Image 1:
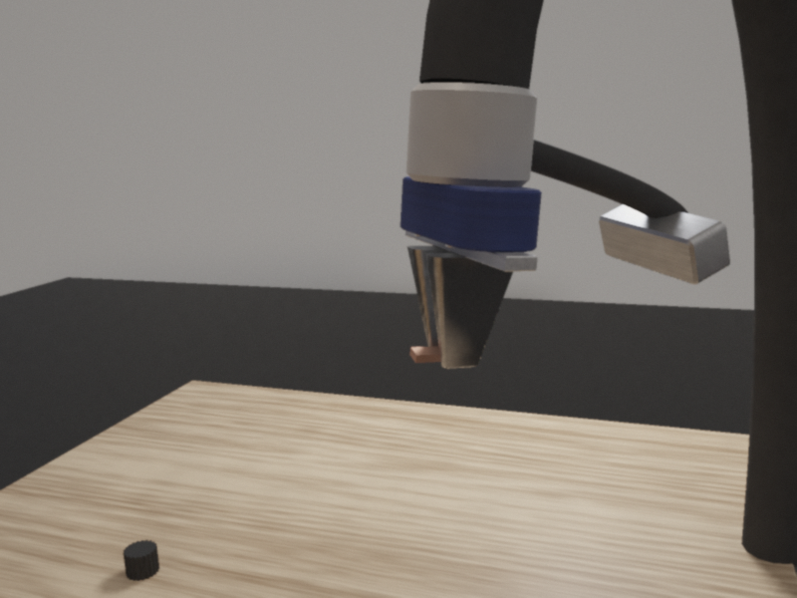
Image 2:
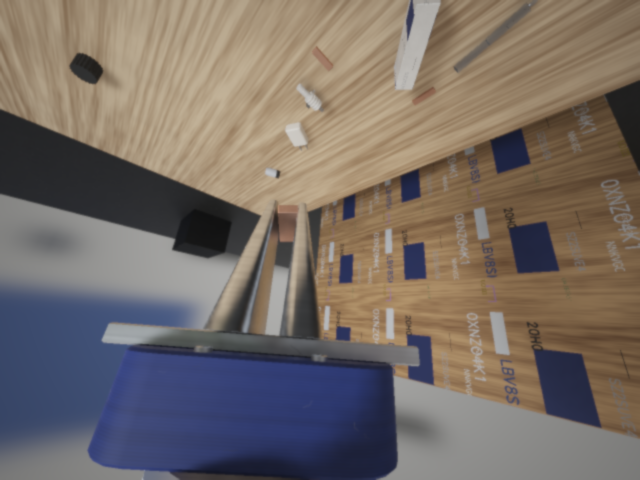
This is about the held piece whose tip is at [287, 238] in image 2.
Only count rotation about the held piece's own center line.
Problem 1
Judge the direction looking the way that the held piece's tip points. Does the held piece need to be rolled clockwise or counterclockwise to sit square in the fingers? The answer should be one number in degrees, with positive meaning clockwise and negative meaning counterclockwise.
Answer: 9.4

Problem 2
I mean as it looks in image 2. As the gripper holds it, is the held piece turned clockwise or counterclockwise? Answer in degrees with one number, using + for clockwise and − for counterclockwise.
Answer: -9.4
